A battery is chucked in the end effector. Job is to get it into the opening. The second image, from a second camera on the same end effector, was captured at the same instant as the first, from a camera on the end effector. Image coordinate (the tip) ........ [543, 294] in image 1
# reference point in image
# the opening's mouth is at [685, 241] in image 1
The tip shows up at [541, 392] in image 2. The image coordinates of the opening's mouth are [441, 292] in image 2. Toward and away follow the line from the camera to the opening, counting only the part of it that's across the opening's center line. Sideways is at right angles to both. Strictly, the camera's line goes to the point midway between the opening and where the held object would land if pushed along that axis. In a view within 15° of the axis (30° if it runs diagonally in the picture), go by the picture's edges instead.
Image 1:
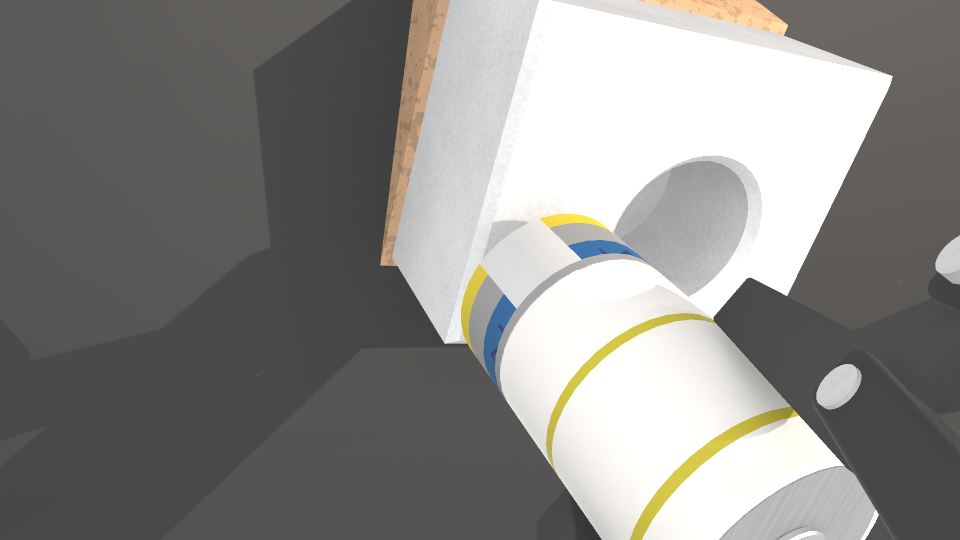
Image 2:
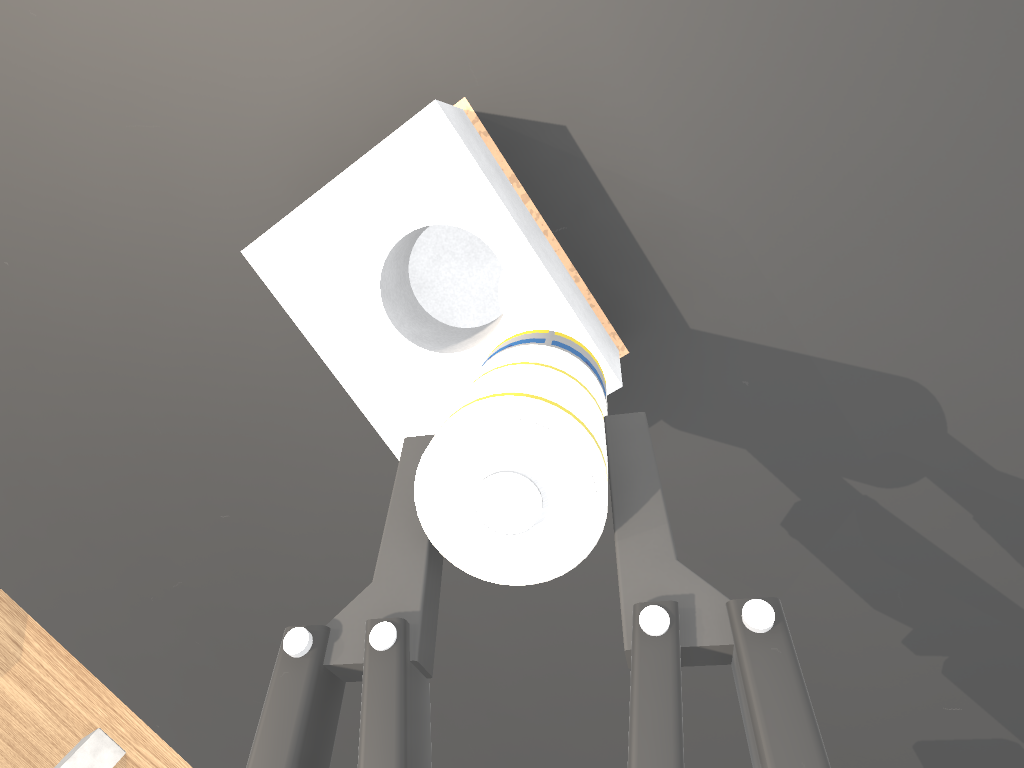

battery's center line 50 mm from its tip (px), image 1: [722, 493]
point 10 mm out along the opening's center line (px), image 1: [715, 265]
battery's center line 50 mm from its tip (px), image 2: [517, 474]
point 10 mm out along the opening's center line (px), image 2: [432, 300]
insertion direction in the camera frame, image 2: [0.12, -0.32, 0.94]
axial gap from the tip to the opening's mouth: 7.2 mm
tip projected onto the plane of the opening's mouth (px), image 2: [543, 383]
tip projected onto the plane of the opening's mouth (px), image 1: [526, 274]
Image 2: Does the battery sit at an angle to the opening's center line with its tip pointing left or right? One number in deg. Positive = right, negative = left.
2
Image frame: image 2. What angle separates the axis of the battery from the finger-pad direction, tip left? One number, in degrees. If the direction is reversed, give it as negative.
0
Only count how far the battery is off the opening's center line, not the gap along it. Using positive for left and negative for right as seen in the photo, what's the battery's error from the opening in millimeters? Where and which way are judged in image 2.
-35.0 mm
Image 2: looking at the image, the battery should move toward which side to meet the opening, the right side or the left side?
the left side
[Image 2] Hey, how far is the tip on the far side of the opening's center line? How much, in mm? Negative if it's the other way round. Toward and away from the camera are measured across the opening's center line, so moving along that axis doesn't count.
7.6
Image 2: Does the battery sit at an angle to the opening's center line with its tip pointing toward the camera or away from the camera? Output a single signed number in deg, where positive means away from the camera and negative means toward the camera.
1
